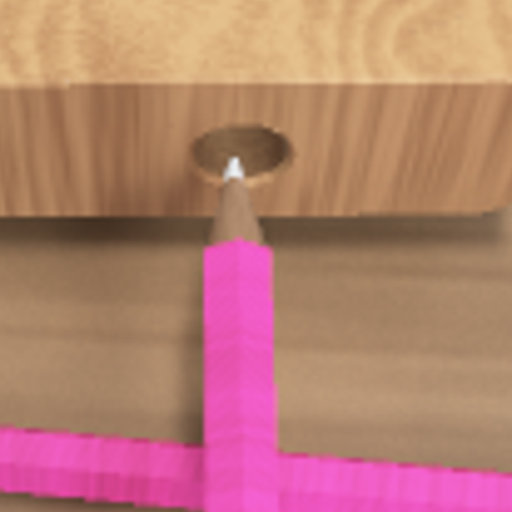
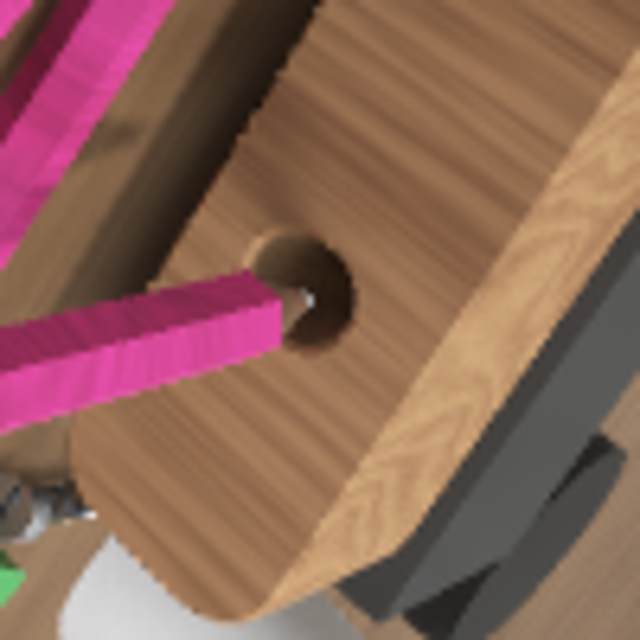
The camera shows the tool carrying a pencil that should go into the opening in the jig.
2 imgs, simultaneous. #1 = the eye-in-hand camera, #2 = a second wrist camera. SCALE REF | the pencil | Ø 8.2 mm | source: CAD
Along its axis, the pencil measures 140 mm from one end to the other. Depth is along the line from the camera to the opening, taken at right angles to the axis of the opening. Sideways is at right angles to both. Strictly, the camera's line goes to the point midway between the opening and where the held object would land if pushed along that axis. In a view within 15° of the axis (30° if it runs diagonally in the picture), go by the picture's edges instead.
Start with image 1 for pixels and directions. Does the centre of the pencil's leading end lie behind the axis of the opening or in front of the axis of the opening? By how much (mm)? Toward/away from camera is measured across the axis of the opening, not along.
in front, 2 mm
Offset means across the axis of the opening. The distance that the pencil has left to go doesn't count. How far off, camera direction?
2 mm too close to the camera.
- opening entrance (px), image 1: [240, 156]
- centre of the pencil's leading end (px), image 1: [234, 159]
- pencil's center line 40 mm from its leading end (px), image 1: [241, 492]
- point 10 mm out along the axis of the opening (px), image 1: [242, 234]
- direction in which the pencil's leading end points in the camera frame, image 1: [0.01, -0.94, 0.34]
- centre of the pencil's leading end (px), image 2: [310, 297]
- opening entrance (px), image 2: [298, 289]
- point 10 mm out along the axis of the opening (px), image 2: [248, 302]
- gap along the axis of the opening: 2 mm
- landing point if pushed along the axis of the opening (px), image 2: [317, 295]
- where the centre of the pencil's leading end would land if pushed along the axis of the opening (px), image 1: [233, 147]
